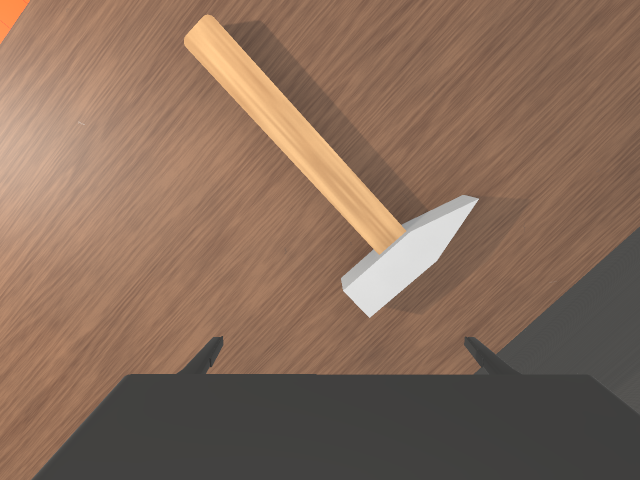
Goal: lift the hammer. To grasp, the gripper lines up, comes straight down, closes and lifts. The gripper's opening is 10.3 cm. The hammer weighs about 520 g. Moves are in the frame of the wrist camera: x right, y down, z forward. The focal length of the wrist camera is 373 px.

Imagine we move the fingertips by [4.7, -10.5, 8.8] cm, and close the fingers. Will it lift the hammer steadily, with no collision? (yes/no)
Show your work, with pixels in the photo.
Open fingertips: [327, 147] and [482, 147]
Their height above the table: 1.0 cm
Way in: a finger hits the hammer at [327, 149].
Answer: no

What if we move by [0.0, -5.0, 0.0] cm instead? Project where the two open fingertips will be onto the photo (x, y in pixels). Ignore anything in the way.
[223, 224] and [464, 224]

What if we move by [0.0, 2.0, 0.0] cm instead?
[223, 386] and [464, 386]
